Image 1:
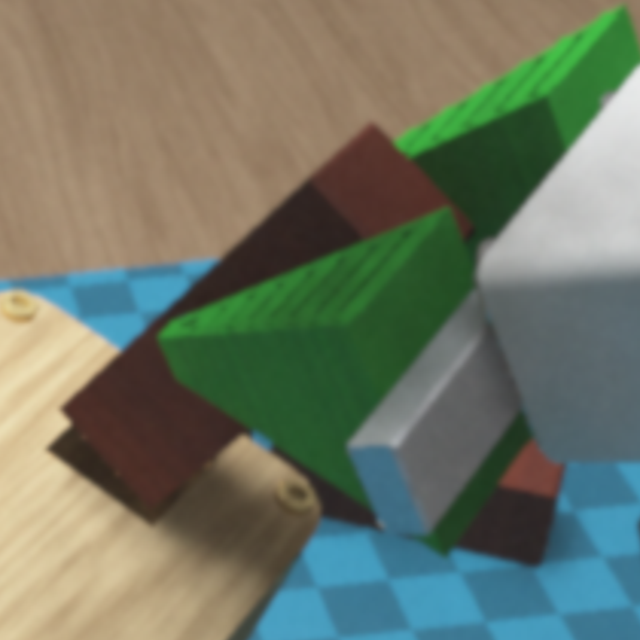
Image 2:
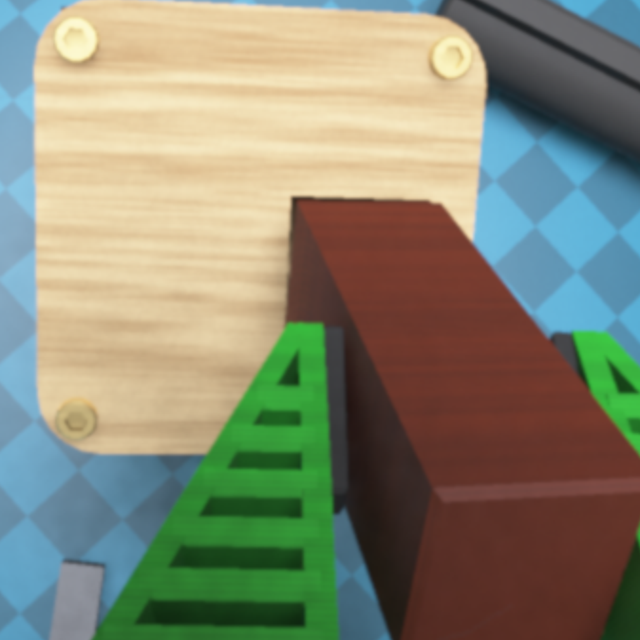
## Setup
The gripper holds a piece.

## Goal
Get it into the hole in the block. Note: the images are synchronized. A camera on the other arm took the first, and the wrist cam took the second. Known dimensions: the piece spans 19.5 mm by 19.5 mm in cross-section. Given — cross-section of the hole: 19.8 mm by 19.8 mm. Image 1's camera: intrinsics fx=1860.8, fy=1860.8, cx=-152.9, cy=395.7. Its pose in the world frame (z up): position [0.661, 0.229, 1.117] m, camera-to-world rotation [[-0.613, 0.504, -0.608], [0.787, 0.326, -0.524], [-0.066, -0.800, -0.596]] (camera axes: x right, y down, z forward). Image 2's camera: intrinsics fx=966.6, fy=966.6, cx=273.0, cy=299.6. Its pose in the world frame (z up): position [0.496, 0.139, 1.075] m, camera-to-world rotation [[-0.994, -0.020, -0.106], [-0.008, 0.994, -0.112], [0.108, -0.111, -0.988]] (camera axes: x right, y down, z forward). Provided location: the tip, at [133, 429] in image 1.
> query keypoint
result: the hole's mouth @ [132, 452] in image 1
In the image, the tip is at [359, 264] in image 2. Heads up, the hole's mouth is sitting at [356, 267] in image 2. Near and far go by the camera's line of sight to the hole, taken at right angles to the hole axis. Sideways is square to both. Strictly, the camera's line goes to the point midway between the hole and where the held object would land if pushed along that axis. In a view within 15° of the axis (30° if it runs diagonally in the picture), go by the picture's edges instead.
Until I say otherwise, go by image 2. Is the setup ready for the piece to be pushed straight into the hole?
Not yet. Tilt the piece's back end 4.2° left and 17.2° up in the image, pivoting on its tip. Shift the piece 1 mm right and 1 mm down in the image. Then guide it straight in.

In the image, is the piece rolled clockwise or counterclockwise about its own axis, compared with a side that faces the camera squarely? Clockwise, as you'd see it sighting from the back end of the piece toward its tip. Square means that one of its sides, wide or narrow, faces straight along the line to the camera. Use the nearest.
Clockwise

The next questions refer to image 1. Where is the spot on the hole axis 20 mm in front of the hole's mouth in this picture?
[174, 363]

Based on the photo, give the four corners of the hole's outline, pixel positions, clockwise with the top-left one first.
[43, 449], [113, 382], [219, 455], [152, 527]

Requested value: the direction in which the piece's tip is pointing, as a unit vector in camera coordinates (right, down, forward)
[-0.46, 0.50, 0.73]

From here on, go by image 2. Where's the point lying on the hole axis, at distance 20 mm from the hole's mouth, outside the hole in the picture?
[387, 296]

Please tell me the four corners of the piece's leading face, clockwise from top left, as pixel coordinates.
[301, 203], [432, 204], [411, 320], [289, 322]

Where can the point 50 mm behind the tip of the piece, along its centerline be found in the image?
[491, 513]

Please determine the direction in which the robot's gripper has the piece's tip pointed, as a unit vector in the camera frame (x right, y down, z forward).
[-0.17, -0.49, 0.86]

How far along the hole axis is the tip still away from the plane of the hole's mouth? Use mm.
5 mm

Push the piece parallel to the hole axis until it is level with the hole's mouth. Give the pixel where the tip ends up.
[352, 258]

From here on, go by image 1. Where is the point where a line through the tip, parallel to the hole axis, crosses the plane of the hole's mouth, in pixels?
[123, 450]
